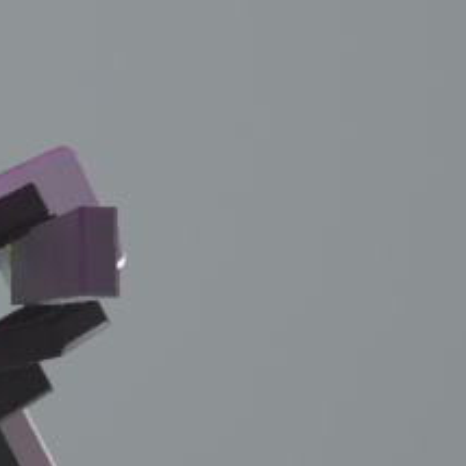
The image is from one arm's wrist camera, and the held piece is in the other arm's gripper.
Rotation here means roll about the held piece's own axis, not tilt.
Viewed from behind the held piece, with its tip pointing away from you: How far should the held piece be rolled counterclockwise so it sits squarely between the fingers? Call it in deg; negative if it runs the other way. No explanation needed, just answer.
-29
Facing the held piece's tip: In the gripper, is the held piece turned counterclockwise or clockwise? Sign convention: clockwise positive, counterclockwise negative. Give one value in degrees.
29
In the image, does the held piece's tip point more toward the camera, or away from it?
toward
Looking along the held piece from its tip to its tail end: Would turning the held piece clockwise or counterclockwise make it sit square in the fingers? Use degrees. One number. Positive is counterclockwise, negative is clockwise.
29
